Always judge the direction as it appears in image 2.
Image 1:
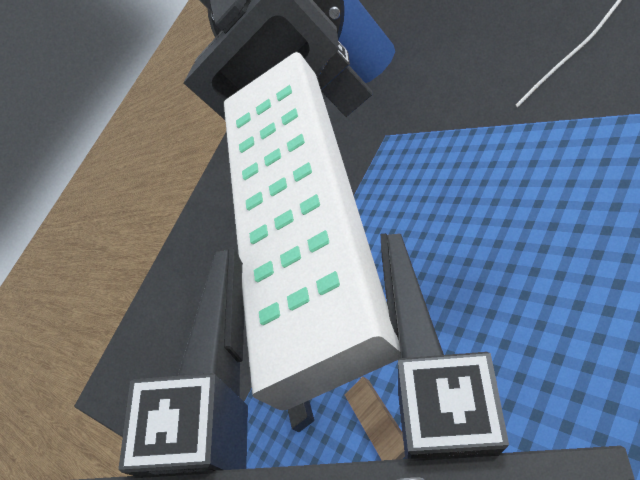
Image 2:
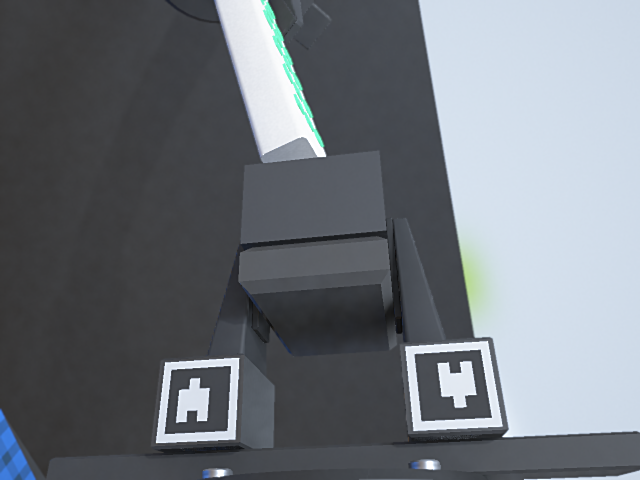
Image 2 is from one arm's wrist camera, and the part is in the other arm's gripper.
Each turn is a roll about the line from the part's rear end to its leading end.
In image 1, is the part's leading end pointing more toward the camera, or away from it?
Away

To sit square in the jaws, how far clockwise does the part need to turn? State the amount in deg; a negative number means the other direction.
-24
